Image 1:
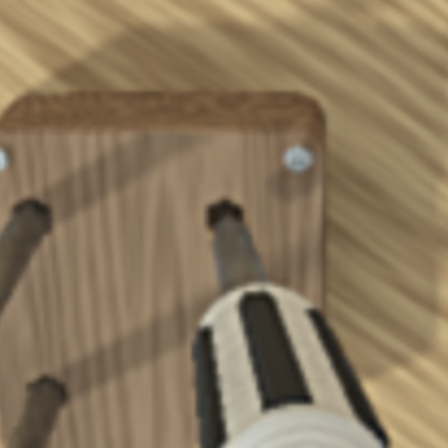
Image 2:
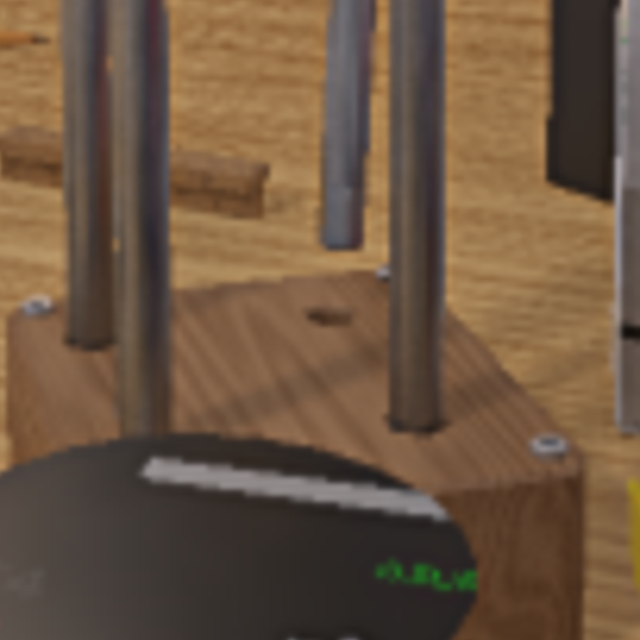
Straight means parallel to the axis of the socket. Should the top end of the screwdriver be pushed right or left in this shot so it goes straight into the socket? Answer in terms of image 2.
Left.
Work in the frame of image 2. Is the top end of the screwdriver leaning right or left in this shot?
Right.
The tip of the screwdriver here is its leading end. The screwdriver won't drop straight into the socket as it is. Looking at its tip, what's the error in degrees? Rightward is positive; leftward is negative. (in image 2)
-3°
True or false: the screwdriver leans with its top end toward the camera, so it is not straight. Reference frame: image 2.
False
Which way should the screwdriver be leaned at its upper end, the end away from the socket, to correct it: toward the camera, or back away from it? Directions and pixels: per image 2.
Toward the camera
